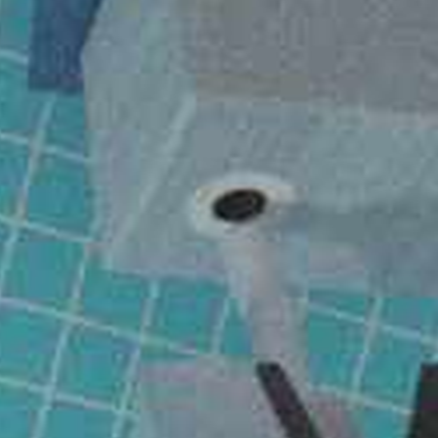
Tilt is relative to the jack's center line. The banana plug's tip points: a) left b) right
a
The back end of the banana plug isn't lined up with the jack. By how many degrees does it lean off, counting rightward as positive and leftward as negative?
+7.6°
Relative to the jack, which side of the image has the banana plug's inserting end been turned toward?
Left
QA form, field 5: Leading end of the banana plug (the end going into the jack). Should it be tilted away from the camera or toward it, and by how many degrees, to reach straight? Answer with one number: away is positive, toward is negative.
4.2°
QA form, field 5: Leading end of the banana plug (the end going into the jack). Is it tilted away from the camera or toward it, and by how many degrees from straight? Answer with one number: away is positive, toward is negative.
-4.2°
